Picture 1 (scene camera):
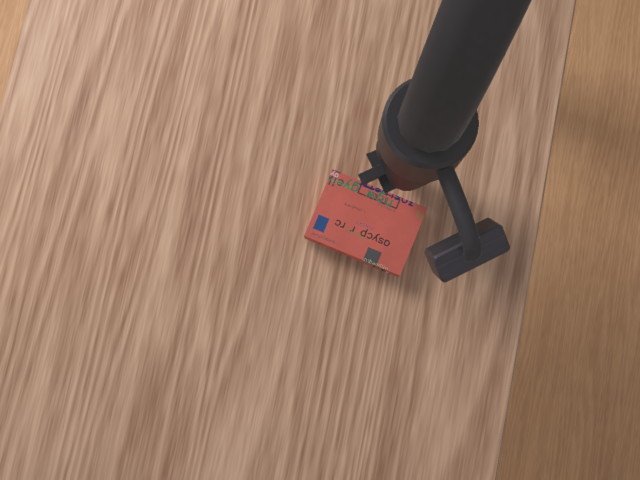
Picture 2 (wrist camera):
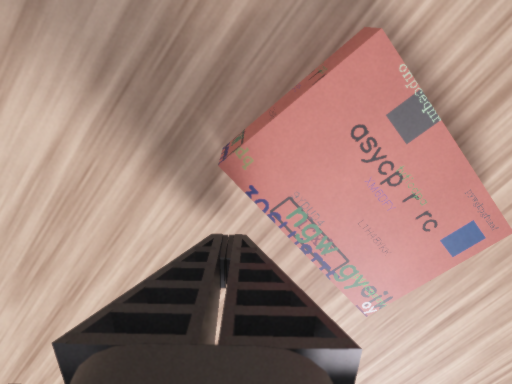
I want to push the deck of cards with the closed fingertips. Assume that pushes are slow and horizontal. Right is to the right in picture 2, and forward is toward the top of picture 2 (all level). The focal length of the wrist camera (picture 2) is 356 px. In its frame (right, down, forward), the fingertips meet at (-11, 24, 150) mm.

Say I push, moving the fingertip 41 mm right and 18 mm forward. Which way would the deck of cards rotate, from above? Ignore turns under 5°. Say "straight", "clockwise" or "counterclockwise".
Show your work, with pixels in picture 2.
The push goes from (228, 248) to (331, 211).
In picture 2, it goes mostly right.
The center of mass is at (365, 189). Projected to the push's height, it's at (367, 193).
The push's line passes through the center of mass.
Pushing right, through the center of mass, slides it with almost no turn.
Answer: straight
